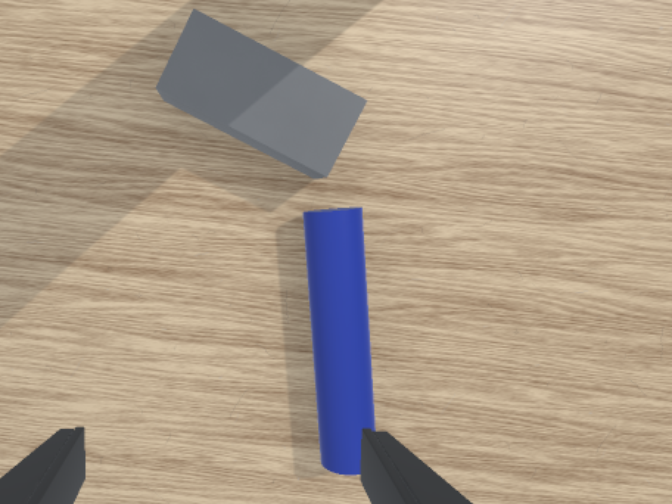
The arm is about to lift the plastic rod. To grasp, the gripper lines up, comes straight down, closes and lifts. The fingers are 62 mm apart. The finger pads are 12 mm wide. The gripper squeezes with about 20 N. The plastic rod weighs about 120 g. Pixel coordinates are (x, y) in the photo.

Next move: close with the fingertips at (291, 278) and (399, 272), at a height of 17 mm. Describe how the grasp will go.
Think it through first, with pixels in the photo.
Way in: clear.
The fingers overlap it by 16 mm from their tips.
Width at the pads: 32 mm
Once gripped, the pads press on it about 5° from head-on.
Weight: about 120 g
Center of mass: (340, 338), 37 mm horizontally from the middle of where it's gripped
The pads can hold that.
Answer: It's held firmly, and lifts cleanly.
